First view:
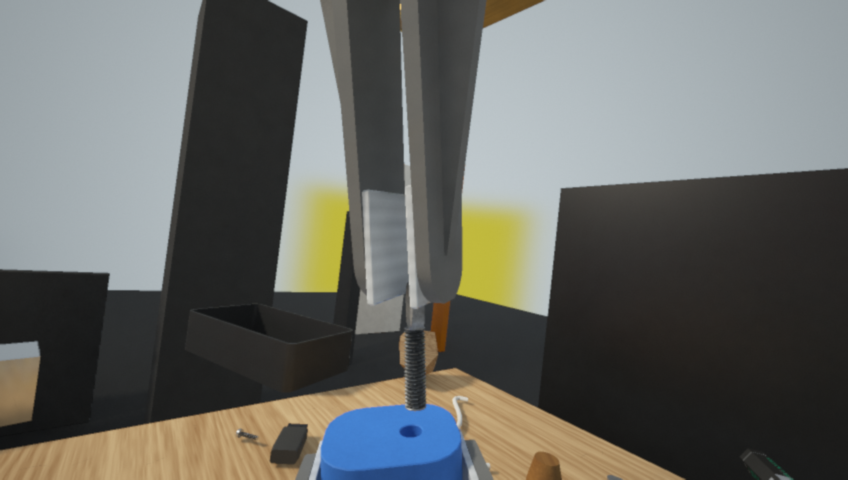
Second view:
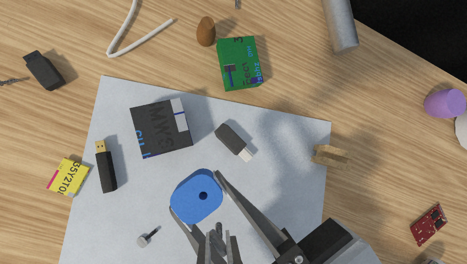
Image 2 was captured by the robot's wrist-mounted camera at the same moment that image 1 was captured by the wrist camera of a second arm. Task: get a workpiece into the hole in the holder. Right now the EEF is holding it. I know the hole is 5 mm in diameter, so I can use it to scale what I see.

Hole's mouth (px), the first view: (411, 430)
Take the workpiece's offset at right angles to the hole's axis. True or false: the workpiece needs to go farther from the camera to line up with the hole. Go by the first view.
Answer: True
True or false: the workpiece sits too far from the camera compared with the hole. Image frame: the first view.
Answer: False
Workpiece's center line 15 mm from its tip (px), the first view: (414, 322)
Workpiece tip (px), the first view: (415, 407)
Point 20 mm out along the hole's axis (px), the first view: (408, 340)
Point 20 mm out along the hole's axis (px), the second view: (201, 210)
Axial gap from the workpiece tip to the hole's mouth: 12.4 mm
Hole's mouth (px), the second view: (203, 195)
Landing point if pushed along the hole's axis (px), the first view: (417, 475)
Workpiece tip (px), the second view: (218, 225)
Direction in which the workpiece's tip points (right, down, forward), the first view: [0.02, 0.99, -0.10]
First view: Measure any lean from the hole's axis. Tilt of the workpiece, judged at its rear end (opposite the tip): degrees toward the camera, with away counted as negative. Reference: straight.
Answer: -6°
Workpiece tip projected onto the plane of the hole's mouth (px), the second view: (218, 214)
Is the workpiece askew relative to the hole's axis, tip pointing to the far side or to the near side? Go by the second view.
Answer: Far side
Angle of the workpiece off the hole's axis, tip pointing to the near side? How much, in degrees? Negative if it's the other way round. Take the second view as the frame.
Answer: -5
